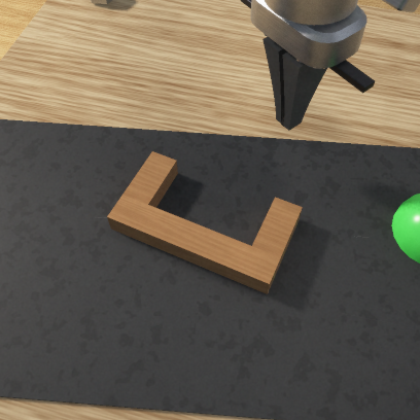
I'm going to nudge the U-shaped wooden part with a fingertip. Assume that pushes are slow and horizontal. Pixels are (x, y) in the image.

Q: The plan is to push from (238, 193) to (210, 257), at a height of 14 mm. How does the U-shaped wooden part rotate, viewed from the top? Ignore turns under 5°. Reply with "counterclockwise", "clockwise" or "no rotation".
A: clockwise
